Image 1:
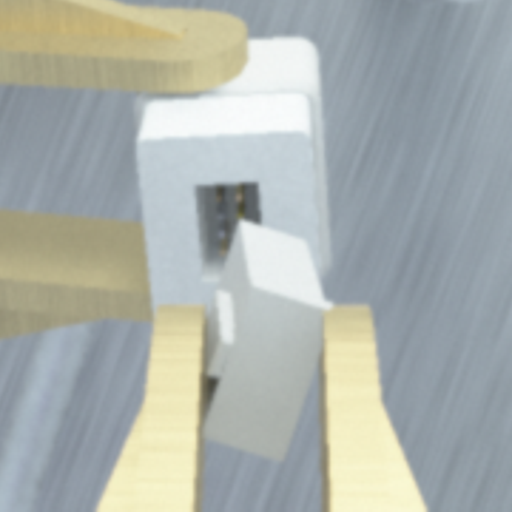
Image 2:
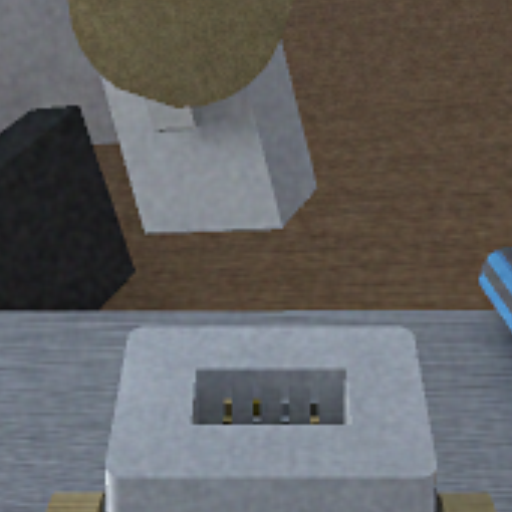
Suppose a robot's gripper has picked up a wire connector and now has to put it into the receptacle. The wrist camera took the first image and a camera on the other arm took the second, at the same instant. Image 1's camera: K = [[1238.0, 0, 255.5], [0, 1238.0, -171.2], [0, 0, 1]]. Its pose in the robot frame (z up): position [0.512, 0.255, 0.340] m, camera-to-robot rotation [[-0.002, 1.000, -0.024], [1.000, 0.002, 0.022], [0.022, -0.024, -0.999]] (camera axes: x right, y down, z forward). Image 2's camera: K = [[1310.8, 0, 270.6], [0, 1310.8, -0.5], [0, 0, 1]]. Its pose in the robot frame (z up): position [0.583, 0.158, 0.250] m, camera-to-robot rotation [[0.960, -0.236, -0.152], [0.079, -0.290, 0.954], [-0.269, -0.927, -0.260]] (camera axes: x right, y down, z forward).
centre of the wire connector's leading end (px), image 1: [252, 286]
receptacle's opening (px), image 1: [230, 232]
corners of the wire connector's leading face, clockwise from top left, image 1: [239, 218], [305, 239], [265, 353], [200, 332]
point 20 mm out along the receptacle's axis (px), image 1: [222, 339]
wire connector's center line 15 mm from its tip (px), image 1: [262, 345]
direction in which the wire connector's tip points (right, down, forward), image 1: [-0.07, -0.01, 1.00]
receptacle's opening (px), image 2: [271, 395]
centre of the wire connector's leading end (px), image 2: [232, 213]
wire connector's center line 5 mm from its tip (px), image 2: [217, 158]
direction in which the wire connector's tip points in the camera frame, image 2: [0.23, 0.95, 0.22]
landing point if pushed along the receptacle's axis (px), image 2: [233, 372]
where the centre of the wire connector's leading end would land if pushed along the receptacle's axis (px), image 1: [256, 206]
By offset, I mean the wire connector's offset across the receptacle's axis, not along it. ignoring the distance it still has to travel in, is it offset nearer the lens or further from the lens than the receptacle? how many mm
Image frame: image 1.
nearer the lens, 3.7 mm
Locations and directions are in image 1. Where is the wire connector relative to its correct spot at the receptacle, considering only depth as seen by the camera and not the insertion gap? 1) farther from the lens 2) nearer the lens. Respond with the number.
2
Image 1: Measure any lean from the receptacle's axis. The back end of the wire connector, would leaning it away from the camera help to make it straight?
Yes
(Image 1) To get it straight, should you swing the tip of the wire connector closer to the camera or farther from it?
closer
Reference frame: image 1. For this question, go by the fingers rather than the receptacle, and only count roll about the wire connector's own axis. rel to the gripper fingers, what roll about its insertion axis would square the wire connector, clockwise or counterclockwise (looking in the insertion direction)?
counterclockwise
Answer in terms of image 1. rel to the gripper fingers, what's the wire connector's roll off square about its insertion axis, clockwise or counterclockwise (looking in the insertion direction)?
clockwise
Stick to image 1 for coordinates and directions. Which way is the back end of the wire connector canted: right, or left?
It's canted right.
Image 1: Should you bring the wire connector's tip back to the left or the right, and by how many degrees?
The right, 4°
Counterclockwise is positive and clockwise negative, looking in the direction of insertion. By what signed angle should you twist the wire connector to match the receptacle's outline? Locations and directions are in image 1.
+24°
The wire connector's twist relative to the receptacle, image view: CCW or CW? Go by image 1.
CW
